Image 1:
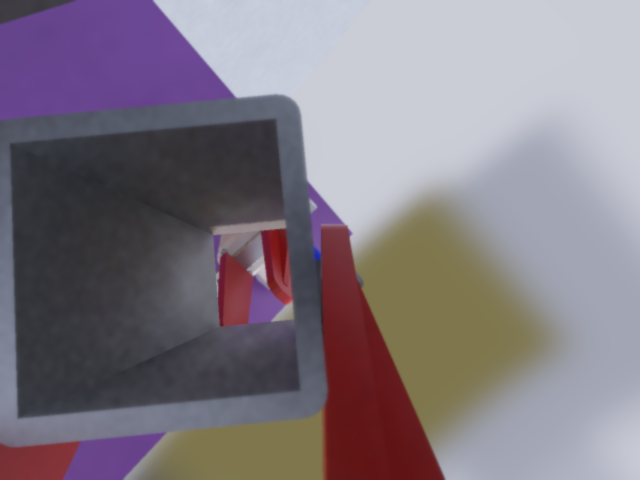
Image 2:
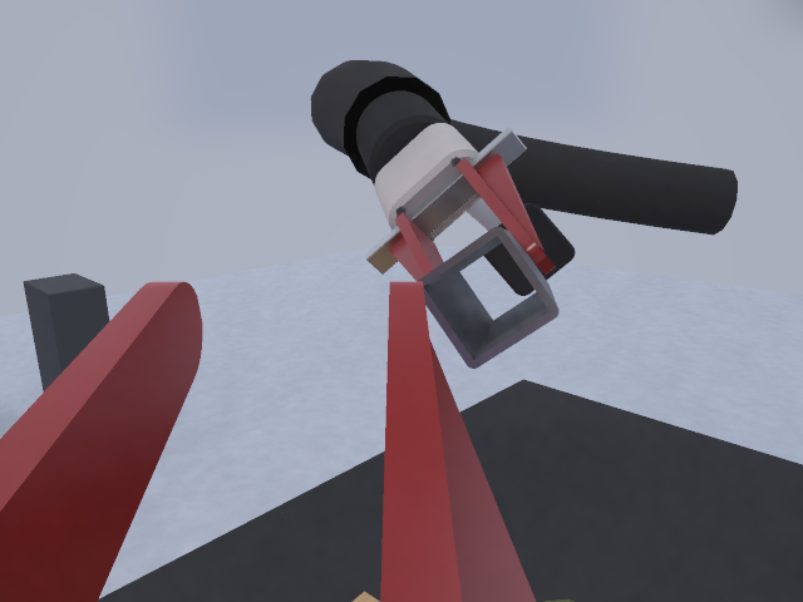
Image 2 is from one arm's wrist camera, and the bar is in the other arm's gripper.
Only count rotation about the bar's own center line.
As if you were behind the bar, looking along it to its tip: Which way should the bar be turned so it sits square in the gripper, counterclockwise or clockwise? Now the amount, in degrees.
5° clockwise
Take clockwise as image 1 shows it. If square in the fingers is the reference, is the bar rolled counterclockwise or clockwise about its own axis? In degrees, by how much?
5° counterclockwise
